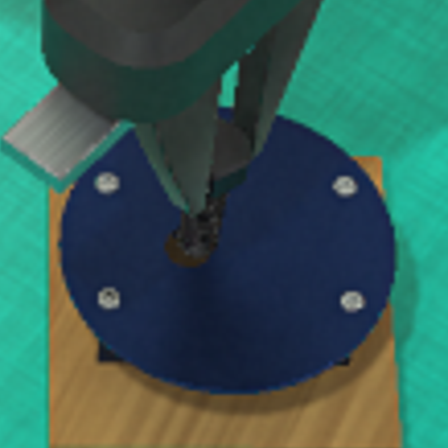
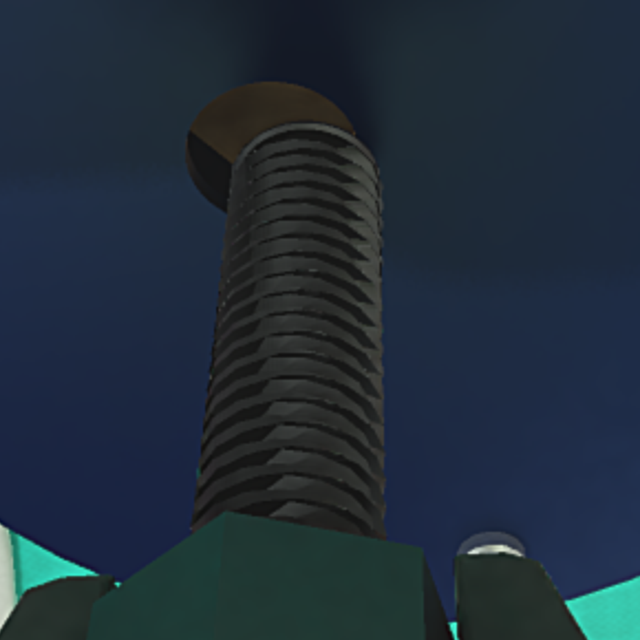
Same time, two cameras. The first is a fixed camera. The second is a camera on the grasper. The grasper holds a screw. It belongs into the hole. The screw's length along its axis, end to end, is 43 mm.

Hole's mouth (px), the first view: [188, 246]
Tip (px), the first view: [198, 240]
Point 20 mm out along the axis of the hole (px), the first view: [194, 201]
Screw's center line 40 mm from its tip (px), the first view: [212, 152]
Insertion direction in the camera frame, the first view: [-0.04, 0.49, 0.87]
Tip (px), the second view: [307, 177]
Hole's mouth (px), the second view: [272, 155]
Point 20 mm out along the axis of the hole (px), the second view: [259, 367]
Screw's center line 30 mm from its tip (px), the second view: [286, 558]
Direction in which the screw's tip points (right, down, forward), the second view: [0.00, -0.53, 0.85]
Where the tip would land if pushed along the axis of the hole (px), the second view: [307, 165]
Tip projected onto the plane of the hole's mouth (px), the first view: [197, 243]
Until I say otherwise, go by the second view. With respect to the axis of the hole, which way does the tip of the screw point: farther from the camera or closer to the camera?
Closer
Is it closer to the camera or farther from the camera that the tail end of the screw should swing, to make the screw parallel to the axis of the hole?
Closer
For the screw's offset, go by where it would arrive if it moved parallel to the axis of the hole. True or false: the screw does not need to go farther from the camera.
True
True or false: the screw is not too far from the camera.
False
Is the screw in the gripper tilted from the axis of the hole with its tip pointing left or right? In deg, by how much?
Right, 1 degree
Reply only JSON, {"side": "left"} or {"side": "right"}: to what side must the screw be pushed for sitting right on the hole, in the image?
{"side": "left"}
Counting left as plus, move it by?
2.4 mm
